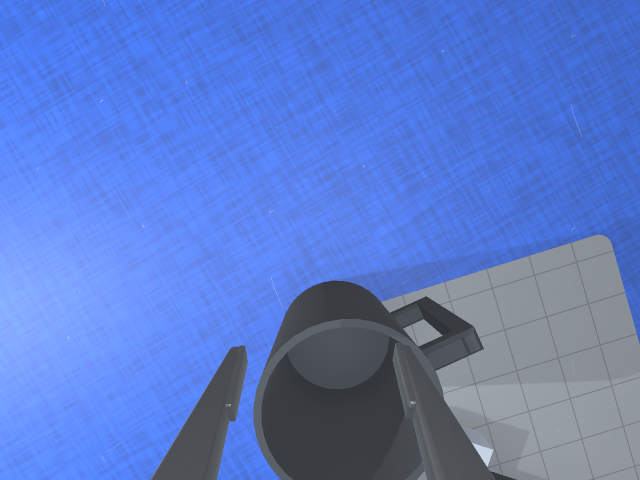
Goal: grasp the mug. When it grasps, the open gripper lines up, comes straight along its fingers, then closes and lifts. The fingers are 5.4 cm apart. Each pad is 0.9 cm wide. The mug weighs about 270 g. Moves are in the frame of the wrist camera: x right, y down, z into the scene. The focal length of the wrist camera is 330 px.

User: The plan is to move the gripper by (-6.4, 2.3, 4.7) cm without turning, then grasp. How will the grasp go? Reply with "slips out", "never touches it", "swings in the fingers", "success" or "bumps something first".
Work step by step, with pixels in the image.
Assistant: Open fingertips: (141, 366) and (247, 365)
Their height above the table: 8.0 cm
Way in: a finger hits the mug at (253, 421).
Answer: bumps something first
